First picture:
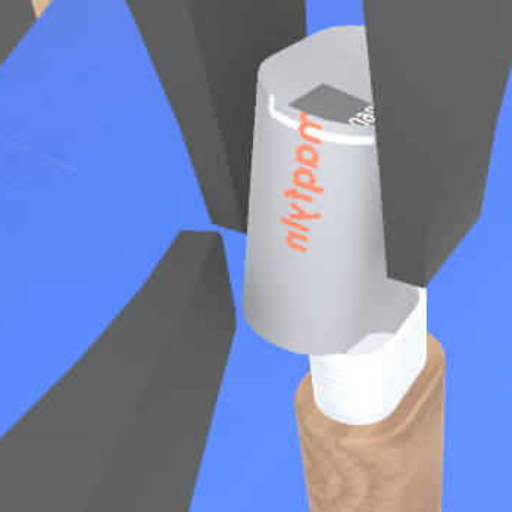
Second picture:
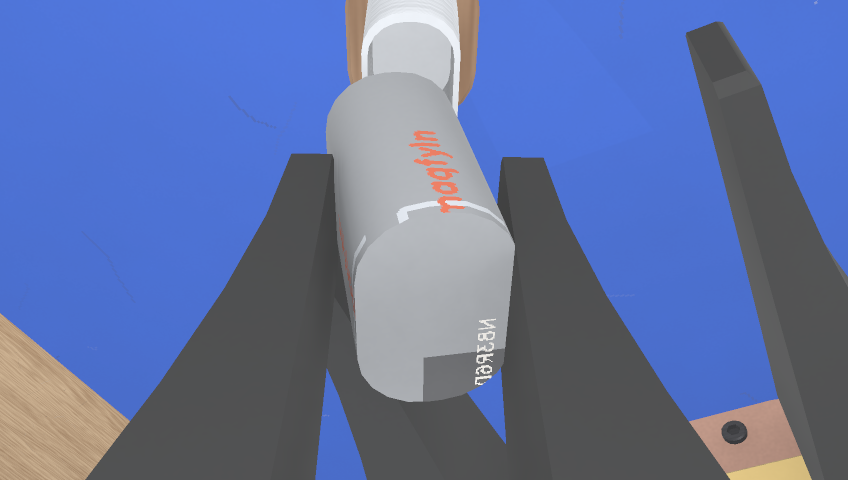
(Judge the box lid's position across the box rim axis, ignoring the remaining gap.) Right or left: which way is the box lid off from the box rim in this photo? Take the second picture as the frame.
It's off to the left.
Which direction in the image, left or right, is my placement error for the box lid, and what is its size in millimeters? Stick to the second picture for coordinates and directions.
Left, 2.2 mm
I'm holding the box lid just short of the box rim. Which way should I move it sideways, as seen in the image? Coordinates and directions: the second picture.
Right.
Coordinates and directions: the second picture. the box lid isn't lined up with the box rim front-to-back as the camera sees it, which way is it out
back, away from the camera
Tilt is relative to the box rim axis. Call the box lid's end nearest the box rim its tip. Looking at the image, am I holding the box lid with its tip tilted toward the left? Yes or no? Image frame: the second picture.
Yes
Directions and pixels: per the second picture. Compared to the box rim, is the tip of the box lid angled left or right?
Left.
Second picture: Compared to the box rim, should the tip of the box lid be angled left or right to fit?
Right.
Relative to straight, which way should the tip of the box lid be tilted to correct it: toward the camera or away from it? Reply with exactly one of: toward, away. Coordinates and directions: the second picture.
toward
